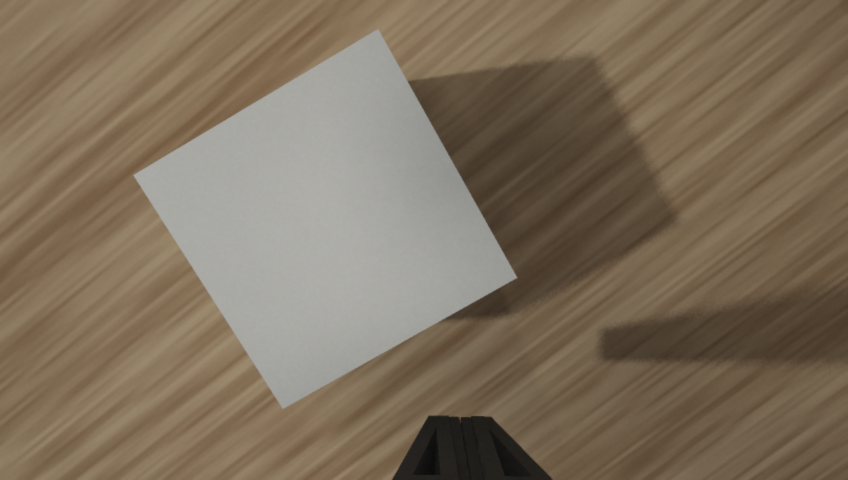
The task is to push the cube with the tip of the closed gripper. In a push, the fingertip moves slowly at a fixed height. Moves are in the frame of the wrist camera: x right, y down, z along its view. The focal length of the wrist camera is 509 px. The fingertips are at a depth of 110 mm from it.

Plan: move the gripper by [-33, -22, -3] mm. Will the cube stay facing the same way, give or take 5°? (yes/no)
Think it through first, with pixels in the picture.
The push goes from [459, 437] to [304, 340].
In the picture, it goes mostly left.
The center of mass is at [347, 216]. Projected to the push's height, it's at [332, 225].
The push's line passes below the center of mass.
Pushing left, below the center of mass, turns it clockwise.
Answer: no

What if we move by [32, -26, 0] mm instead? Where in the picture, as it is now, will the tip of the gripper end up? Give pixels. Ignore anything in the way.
[608, 317]

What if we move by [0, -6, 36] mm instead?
[450, 366]
